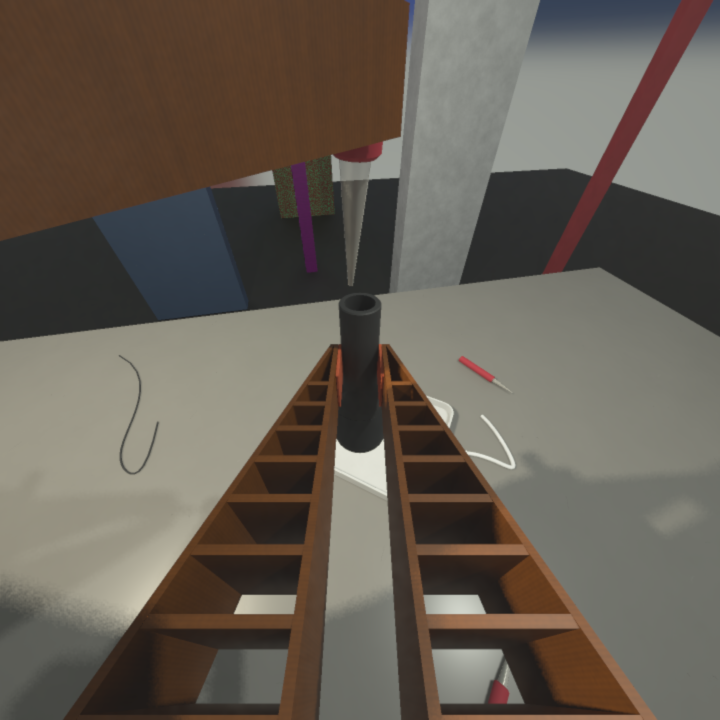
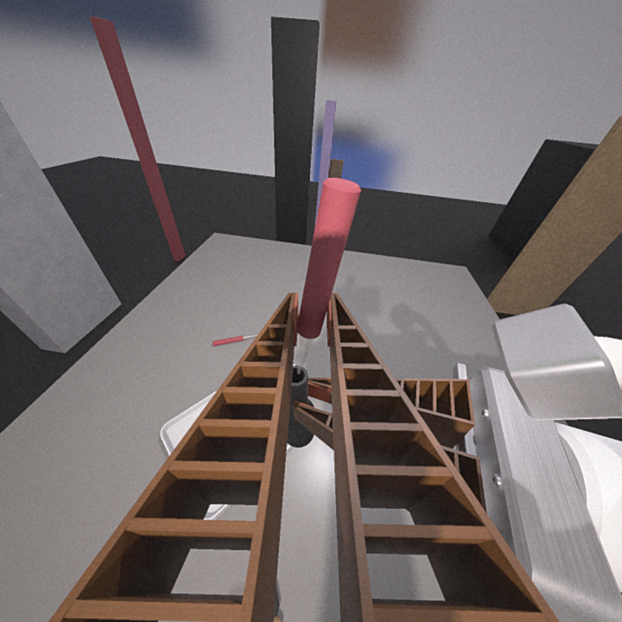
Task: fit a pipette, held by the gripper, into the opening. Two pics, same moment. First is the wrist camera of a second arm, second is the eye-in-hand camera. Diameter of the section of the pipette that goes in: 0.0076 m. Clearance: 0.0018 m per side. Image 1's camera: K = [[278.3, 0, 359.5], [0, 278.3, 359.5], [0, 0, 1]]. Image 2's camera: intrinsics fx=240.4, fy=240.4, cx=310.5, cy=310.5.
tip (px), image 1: x=350, y=284
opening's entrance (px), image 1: x=359, y=302
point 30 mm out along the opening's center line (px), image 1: x=359, y=209
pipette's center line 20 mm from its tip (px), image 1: x=352, y=222
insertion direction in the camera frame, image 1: [0.00, 0.75, 0.66]
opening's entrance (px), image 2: x=295, y=375
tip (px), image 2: x=298, y=372
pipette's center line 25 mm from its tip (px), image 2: x=305, y=344
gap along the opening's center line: 8.6 mm
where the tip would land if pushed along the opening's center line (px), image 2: x=299, y=381
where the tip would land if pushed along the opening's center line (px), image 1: x=351, y=307
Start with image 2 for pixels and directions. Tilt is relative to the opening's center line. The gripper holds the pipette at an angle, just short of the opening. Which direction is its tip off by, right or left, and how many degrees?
Left, 9 degrees
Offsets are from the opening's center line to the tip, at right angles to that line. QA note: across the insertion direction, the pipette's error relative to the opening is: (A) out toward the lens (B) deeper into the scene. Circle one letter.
A
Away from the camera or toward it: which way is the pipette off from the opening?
toward
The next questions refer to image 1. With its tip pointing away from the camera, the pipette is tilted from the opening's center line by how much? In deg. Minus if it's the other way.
9
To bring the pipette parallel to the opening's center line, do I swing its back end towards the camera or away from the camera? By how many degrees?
away, 9°
